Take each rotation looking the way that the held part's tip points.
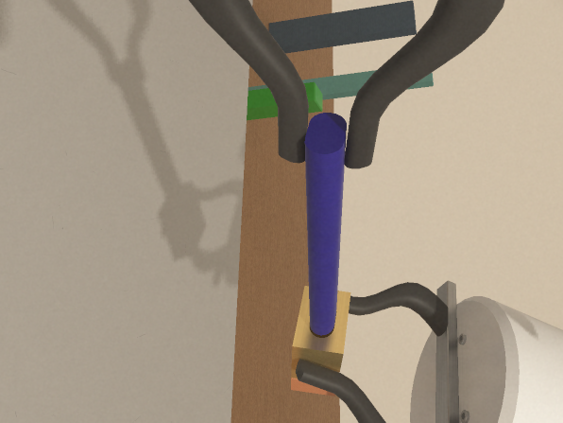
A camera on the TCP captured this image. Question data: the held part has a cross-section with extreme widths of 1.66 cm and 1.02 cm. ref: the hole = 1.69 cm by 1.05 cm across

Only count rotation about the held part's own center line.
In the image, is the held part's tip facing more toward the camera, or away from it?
Away
